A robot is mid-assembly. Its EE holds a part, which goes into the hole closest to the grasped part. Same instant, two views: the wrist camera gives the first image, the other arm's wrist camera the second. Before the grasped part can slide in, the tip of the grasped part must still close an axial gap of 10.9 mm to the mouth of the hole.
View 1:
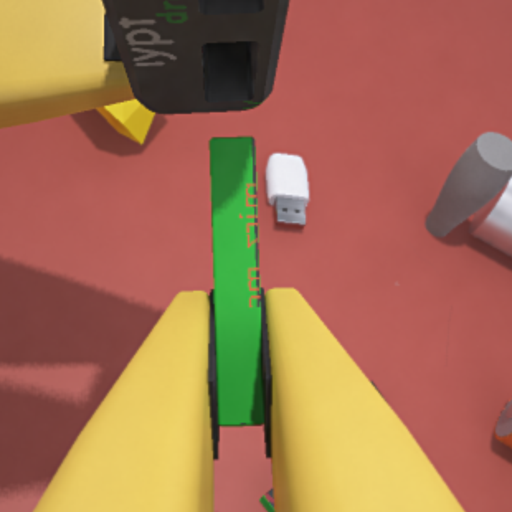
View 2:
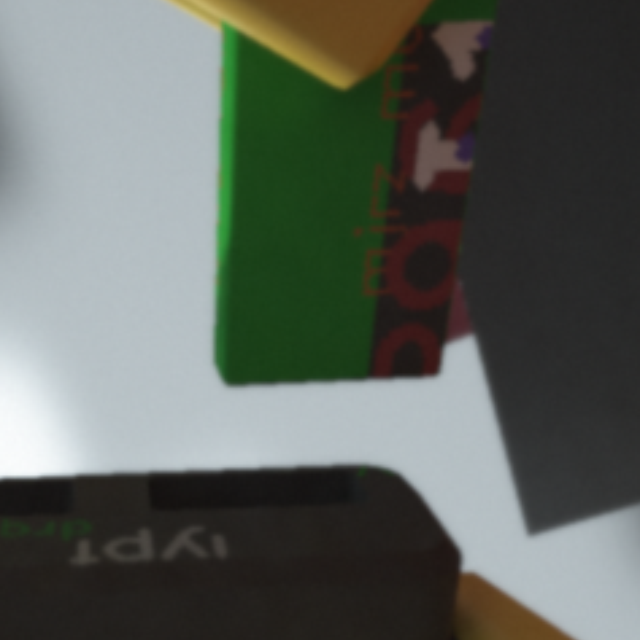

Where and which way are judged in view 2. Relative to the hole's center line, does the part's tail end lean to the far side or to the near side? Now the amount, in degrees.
Near side, 1°
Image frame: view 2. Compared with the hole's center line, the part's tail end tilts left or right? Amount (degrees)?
0°
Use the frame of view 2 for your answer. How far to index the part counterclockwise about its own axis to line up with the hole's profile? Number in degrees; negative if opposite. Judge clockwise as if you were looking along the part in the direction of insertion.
-2
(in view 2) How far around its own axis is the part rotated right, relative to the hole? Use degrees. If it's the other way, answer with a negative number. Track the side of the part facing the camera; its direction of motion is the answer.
2
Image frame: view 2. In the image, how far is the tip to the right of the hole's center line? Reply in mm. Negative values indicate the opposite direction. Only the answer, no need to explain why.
5.4
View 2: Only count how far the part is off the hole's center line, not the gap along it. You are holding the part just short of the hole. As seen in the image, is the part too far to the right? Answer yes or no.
Yes
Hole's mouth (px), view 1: (229, 74)
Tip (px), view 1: (232, 156)
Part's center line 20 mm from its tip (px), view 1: (236, 277)
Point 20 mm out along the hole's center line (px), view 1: (237, 202)
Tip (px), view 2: (323, 371)
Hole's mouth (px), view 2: (255, 490)
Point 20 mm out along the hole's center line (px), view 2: (266, 265)
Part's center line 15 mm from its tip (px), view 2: (339, 185)
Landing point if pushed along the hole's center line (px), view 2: (314, 488)
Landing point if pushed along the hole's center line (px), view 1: (229, 90)
